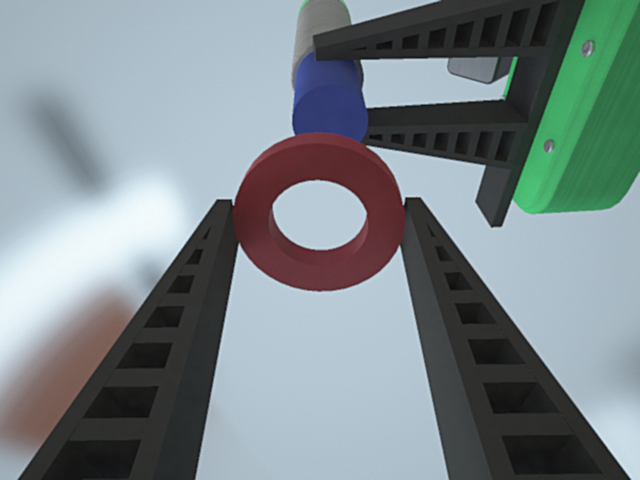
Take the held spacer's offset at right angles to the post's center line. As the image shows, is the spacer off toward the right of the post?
No

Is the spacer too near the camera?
No

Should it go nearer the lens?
Yes

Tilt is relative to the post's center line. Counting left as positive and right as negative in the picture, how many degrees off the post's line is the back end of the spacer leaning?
3°

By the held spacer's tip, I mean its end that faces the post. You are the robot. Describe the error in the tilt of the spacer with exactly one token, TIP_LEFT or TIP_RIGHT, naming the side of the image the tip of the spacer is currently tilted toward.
TIP_RIGHT

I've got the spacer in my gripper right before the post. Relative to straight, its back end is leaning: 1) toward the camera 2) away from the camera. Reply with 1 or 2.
1
